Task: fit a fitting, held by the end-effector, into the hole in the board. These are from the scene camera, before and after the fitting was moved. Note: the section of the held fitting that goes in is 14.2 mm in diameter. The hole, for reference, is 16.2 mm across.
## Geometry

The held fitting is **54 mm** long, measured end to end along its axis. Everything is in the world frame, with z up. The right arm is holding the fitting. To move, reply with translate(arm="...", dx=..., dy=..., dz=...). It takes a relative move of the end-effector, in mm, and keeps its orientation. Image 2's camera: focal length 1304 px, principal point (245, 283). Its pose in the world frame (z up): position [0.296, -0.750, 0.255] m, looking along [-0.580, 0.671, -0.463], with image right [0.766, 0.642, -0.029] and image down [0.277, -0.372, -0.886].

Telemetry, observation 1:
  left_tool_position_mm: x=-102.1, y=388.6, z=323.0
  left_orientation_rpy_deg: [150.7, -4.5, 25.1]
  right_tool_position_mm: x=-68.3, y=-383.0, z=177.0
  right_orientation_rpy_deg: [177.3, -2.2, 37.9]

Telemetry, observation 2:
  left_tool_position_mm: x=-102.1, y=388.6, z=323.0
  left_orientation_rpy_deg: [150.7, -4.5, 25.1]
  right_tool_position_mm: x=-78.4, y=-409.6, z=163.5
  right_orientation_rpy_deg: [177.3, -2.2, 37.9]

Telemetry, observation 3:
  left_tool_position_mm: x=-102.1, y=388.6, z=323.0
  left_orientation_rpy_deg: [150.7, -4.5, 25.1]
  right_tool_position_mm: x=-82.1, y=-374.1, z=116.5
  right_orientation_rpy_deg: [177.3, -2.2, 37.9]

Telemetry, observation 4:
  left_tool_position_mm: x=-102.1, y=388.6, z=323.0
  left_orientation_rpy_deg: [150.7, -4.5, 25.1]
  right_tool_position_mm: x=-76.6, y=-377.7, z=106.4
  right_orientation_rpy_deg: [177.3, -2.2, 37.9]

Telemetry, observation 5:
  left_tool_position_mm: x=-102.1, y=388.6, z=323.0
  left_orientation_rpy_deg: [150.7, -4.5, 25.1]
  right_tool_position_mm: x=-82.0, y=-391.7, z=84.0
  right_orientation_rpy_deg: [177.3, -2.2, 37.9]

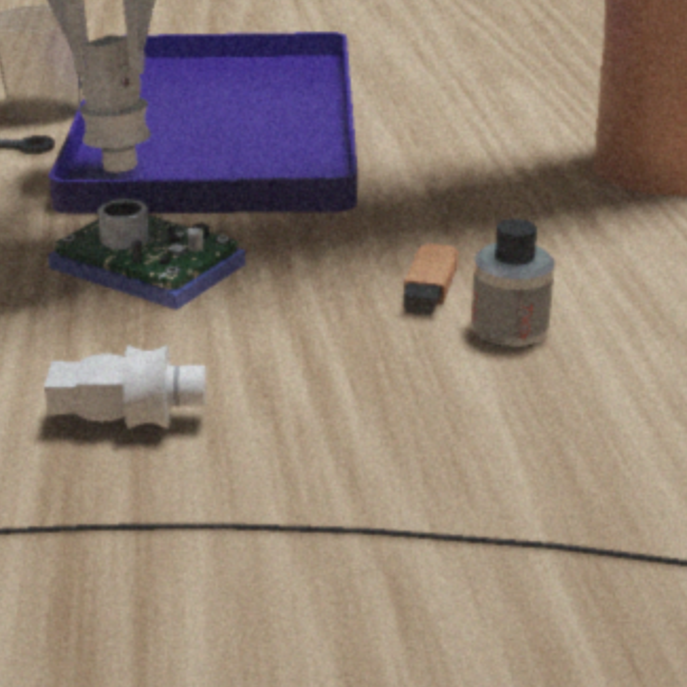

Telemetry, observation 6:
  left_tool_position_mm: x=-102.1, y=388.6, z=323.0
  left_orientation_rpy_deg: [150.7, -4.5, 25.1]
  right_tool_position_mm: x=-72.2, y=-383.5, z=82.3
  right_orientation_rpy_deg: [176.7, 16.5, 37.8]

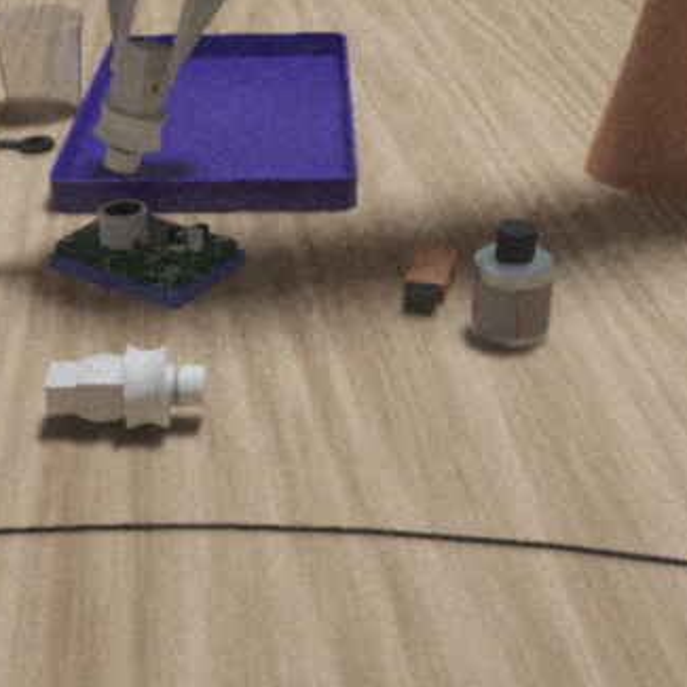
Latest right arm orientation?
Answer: [176.7, 16.5, 37.8]
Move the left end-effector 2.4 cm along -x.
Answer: translate(arm="left", dx=-24.0, dy=0.0, dz=0.0)
